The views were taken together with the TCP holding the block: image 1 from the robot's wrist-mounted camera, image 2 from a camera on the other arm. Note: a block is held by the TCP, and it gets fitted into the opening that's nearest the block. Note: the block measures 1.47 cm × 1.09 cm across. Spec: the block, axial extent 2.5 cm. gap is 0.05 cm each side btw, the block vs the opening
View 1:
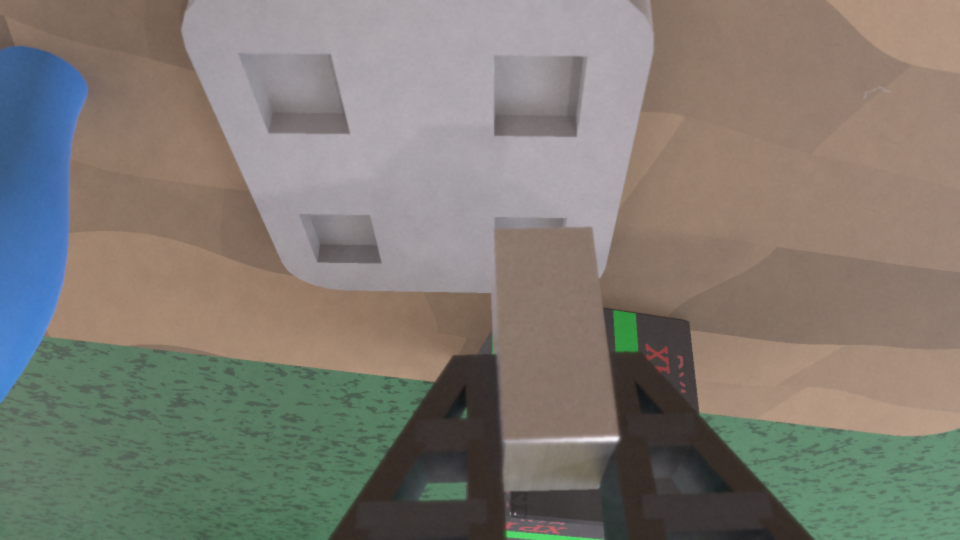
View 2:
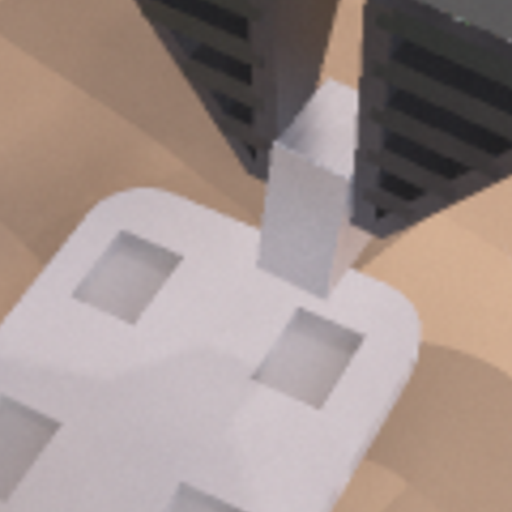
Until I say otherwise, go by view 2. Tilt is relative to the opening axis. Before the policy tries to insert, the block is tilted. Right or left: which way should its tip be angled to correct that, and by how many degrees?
Right, 4 degrees
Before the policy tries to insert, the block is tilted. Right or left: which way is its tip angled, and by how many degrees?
Left, 4 degrees
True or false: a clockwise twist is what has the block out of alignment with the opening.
True
